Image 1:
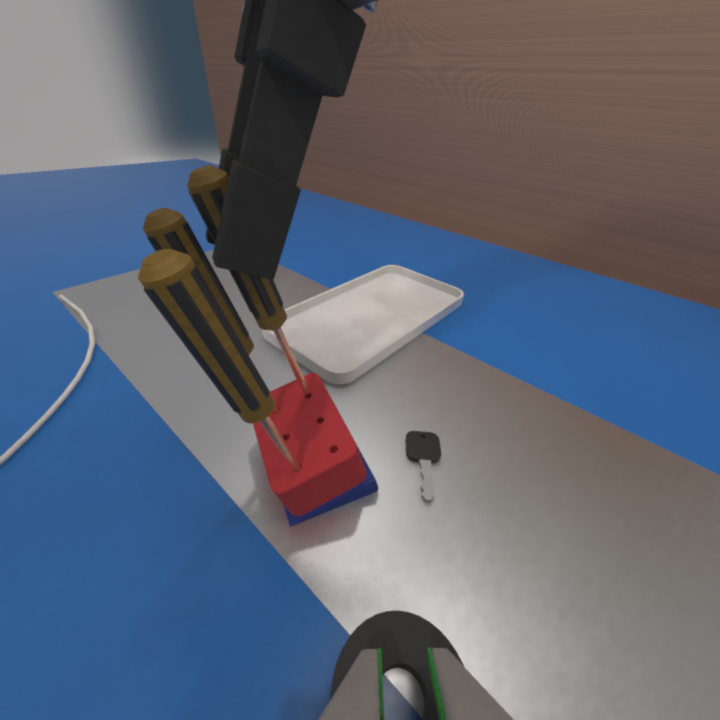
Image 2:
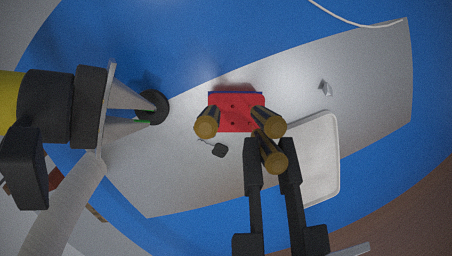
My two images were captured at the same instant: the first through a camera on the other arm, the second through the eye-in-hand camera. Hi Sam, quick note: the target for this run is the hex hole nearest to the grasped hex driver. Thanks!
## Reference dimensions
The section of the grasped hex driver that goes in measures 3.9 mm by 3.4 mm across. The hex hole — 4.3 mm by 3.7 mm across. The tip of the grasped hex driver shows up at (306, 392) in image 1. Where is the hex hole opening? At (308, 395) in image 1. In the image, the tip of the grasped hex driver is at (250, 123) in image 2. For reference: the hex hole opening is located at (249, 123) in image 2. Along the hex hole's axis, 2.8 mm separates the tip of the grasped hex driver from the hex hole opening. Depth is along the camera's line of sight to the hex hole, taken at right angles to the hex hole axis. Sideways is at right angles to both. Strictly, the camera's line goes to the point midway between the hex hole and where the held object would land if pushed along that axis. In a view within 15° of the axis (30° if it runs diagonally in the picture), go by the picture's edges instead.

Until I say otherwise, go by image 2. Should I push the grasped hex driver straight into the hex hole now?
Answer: Yes. It's lined up and straight, so slide it straight in.
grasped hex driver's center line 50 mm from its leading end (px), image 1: (273, 321)
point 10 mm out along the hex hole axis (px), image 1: (302, 383)
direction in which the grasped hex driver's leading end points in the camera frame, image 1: [0.19, 0.70, 0.69]
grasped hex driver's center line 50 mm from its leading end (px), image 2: (258, 135)
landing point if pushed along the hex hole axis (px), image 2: (249, 123)
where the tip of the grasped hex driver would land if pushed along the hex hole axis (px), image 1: (308, 395)
